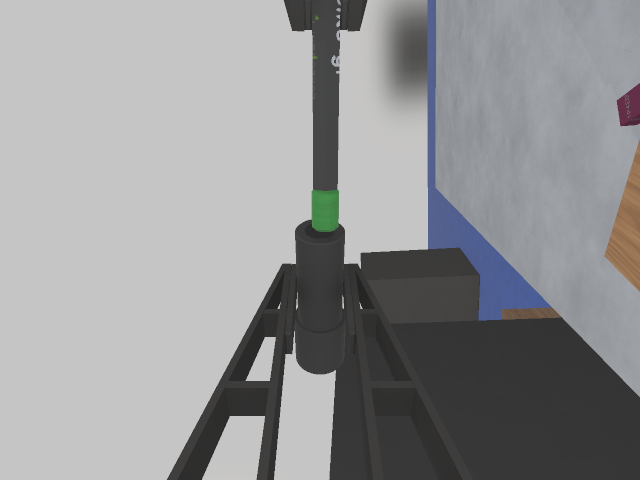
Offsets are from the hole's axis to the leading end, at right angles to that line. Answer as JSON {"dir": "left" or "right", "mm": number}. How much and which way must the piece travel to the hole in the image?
{"dir": "left", "mm": 2}
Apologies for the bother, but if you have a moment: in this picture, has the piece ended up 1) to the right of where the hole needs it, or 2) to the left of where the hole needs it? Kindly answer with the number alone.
1
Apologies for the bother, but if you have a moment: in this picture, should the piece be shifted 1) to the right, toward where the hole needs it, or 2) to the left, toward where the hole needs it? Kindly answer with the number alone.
2
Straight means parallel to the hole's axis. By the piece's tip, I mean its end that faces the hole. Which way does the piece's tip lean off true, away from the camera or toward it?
Toward
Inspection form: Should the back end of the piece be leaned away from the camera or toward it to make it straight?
The back end should be leaned 12° toward the camera.
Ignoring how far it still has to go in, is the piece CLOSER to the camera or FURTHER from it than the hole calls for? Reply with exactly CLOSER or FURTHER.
CLOSER
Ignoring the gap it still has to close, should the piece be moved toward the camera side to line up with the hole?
No
